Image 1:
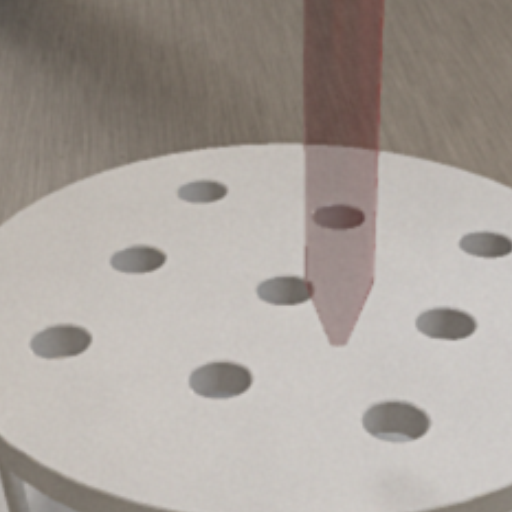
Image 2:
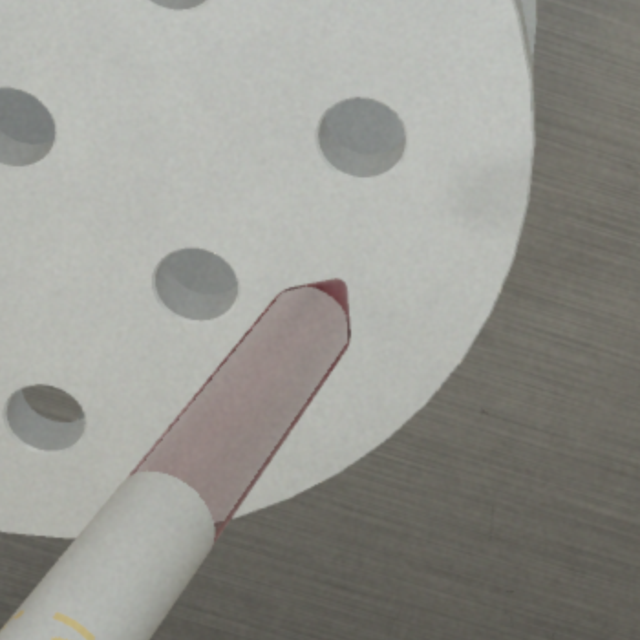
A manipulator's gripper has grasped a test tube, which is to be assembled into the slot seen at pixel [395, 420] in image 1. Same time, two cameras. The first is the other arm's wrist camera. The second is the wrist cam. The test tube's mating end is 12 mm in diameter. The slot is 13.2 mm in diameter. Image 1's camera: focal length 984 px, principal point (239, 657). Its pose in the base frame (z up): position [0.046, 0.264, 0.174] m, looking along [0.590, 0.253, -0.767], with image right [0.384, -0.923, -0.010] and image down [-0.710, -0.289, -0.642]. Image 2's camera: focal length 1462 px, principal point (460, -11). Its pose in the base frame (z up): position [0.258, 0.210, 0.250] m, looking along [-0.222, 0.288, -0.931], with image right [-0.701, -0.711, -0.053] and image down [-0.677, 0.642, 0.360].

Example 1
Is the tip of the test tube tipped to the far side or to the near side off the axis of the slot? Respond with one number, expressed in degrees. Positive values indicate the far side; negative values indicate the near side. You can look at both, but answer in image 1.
-13.2
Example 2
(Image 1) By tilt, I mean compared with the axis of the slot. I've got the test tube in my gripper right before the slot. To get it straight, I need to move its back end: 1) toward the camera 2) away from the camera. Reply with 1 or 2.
1
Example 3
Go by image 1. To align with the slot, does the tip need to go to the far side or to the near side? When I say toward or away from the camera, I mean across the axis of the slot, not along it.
far side
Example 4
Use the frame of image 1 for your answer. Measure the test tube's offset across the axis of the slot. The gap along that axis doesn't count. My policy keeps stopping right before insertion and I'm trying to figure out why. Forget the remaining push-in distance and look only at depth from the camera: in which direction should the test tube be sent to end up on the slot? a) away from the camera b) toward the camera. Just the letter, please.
a
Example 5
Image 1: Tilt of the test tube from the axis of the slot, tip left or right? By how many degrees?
4.0° right
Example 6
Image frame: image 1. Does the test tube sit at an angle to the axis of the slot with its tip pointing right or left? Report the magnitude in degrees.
4.0° right
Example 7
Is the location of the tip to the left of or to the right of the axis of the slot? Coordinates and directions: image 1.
left
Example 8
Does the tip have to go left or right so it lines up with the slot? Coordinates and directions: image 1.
right
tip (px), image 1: (338, 343)
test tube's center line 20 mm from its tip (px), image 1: (340, 225)
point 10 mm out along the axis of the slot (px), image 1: (401, 376)
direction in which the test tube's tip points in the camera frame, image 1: [0.05, 0.80, 0.59]
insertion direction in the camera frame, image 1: [0.01, 0.64, 0.77]
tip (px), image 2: (337, 287)
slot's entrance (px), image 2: (361, 139)
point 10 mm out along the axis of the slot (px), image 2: (353, 171)
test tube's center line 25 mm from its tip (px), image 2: (266, 383)
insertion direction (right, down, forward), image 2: [0.05, -0.36, 0.93]
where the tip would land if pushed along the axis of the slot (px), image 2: (354, 217)
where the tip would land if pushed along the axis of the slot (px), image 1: (331, 432)
